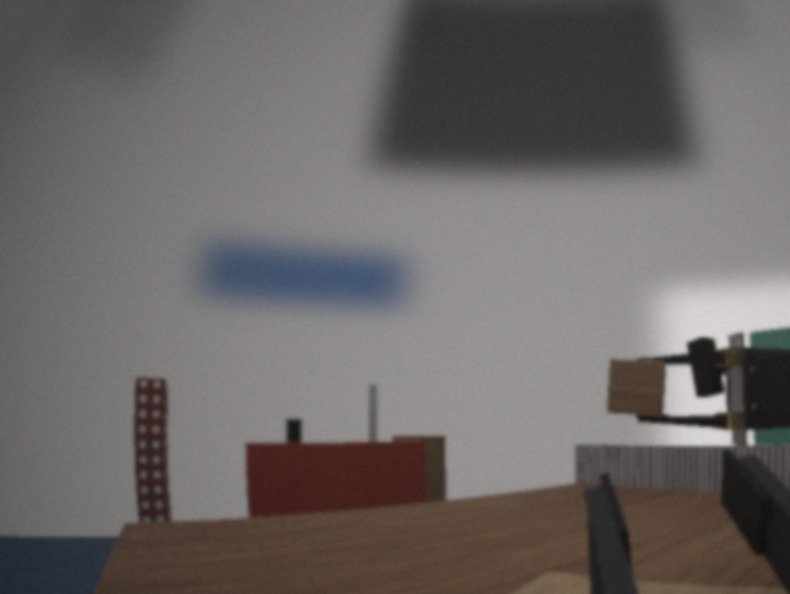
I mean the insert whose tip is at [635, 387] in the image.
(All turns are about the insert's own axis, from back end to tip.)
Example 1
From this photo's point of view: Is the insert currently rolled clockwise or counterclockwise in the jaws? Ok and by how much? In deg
Clockwise, 6°
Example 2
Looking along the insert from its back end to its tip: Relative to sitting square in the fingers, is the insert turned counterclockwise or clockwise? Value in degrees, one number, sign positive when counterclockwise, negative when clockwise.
6
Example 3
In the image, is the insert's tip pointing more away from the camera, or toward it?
Toward
